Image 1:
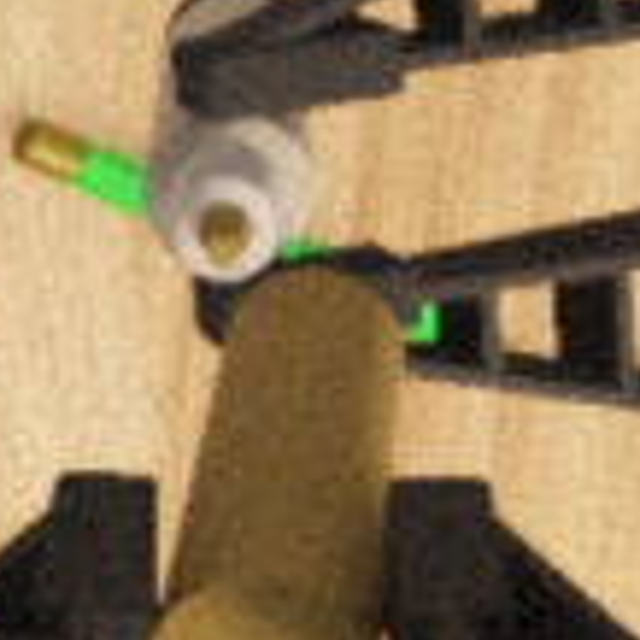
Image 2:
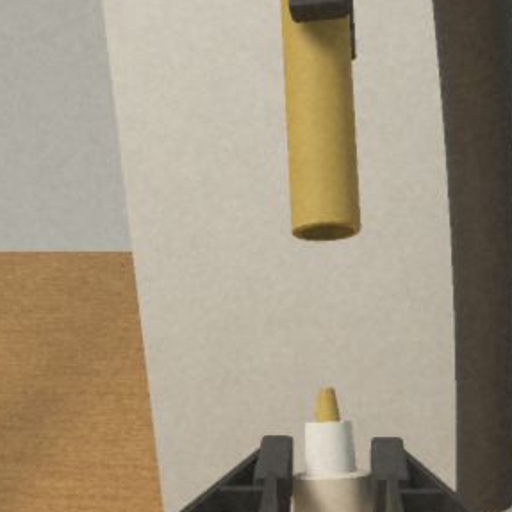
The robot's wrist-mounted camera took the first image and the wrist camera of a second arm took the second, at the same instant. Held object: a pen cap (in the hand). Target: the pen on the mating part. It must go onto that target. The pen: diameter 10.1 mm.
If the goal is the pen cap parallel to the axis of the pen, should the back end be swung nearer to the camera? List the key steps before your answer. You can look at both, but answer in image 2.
Leading end at (326, 232)
30 mm back along its center line: (318, 78)
If it were straight, that would be at (317, 74)
The difference has a component of 3.9 px further from the camera
At about 2.02 px/mm, that's 3.9 / 2.02 = 1.9 mm
Its back end leans asin(1.9 / 30) = 4° that way, so its leading end points nearer to the camera
So: Yes
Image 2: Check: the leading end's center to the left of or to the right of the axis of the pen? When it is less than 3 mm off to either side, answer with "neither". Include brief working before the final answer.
Leading end at (326, 232), pen at (326, 388)
Gap along the axis ≈ 29.0 mm
Pushed straight on, it lands at (335, 387)
Its miss has a component of 8.7 px to the right
Scale that way ≈ 5.24 px/mm
Offset = 8.7 / 5.24 = 1.7 mm
So: neither
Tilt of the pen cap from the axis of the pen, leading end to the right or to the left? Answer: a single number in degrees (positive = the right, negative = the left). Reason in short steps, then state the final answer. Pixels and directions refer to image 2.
Leading end at (326, 232)
30 mm back along its center line: (318, 78)
If it were straight, that would be at (317, 74)
The difference has a component of 0.6 px to the right
At about 5.28 px/mm, that's 0.6 / 5.28 = 0.1 mm
Its back end leans asin(0.1 / 30) = 0° that way
So: 0
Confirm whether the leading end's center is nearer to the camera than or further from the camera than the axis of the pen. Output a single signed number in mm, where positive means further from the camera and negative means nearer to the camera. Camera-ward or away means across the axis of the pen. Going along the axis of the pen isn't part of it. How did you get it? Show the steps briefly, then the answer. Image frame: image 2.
Image 2: leading end at (326, 232), pen at (326, 388)
Image 1: leading end at (313, 351), pen at (223, 253)
Let g be the gap along the axis, d the offset away from image 2's camera, and s the offset to the right in image 2
s ≈ 1.7 mm
In image 2 it looks 29.1 mm out along the axis: 1.0 g - 0.02 d = 29.1
In image 1 it looks 7.0 mm across the axis (right is positive): -0.99 d - 0.15 s = 7.0
Solving: g = 29.0 mm, d = -7.3 mm
So: -7.3
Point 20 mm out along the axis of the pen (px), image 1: (217, 337)
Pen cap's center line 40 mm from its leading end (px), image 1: (276, 588)
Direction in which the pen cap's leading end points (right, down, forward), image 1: [0.10, -0.32, 0.94]
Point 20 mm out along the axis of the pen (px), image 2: (320, 286)
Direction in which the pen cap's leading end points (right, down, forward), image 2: [0.05, 0.99, -0.09]
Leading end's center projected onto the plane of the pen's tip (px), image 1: (310, 228)
